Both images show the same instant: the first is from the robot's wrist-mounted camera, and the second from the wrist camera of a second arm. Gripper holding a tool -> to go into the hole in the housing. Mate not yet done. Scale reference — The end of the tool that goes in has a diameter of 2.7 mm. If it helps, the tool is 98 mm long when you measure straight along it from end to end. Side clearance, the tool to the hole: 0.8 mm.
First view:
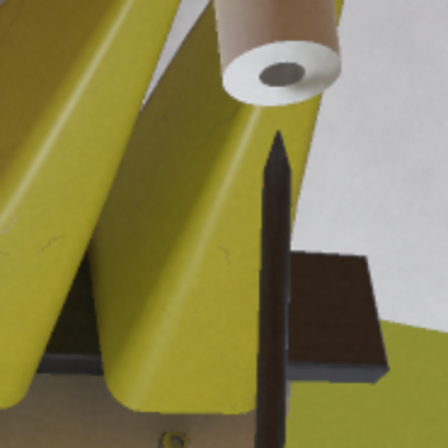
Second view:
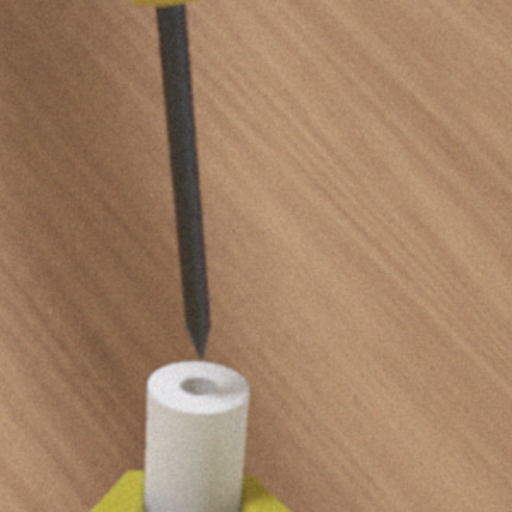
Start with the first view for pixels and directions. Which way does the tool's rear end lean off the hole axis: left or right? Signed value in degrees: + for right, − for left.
-7
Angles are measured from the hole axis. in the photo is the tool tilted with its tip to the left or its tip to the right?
right
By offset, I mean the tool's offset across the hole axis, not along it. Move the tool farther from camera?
No
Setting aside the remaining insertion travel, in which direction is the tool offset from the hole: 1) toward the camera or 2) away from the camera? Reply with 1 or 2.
2
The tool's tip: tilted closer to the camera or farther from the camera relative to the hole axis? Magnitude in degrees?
Farther, 1°
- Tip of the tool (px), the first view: (278,131)
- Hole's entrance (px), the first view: (282,74)
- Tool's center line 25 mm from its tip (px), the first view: (271,388)
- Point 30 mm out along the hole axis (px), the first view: (318,385)
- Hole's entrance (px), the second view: (198,386)
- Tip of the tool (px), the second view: (201,358)
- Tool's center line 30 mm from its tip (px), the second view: (176,74)
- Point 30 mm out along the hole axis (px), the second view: (213,114)
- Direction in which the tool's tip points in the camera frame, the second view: [0.11, 0.88, 0.47]
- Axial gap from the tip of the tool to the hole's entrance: 5 mm
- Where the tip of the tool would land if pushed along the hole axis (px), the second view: (199,395)
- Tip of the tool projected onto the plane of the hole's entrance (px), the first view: (273,86)
